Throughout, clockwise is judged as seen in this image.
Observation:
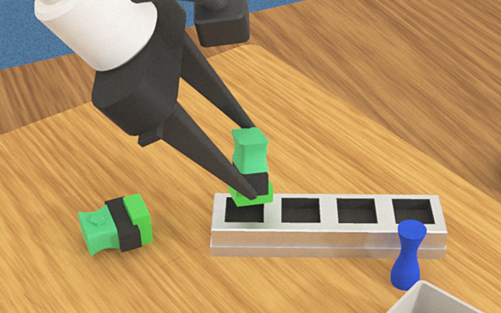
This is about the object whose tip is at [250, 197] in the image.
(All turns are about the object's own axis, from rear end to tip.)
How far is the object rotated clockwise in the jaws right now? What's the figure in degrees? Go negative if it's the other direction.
-17
